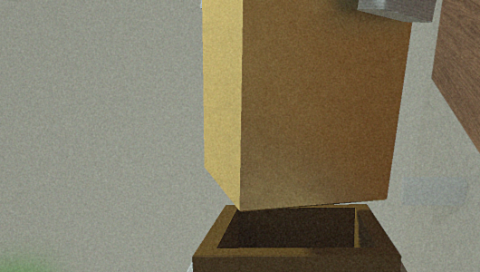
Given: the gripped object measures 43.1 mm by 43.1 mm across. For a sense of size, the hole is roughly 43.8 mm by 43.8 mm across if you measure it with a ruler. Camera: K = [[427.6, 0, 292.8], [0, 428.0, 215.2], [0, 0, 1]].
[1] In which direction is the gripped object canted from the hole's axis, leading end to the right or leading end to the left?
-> left
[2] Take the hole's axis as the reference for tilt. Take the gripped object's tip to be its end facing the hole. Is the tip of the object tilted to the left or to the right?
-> The tip is tilted to the left.
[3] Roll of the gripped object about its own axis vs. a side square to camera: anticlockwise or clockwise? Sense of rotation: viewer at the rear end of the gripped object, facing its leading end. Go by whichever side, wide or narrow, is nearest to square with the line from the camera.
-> anticlockwise
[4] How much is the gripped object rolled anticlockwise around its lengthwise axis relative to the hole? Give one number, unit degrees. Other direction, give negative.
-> 23
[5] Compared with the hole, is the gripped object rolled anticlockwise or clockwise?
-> anticlockwise
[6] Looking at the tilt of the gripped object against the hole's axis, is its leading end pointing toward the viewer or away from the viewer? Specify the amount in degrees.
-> 5° away
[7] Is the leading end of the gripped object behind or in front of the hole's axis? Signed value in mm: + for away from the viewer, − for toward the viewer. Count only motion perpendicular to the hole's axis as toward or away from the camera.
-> -2.4
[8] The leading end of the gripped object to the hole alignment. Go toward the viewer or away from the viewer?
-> away
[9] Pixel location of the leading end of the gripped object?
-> [288, 183]
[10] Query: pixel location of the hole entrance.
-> [296, 224]
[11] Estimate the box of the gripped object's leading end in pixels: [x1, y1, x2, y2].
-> [206, 164, 384, 211]
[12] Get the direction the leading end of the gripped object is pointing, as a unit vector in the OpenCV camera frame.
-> [-0.06, 0.93, 0.35]
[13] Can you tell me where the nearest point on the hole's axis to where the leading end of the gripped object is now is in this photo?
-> [296, 181]
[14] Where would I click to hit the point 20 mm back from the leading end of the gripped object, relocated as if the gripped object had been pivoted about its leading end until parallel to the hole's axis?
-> [287, 116]
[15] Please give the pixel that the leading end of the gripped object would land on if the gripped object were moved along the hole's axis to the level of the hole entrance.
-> [288, 227]
